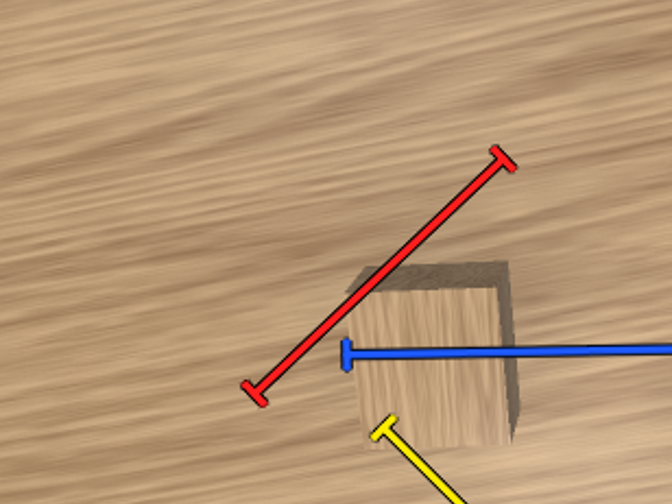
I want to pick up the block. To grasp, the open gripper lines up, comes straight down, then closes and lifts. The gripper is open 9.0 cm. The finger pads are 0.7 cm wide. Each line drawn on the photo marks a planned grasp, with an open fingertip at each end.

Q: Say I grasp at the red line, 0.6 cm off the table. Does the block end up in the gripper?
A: No.
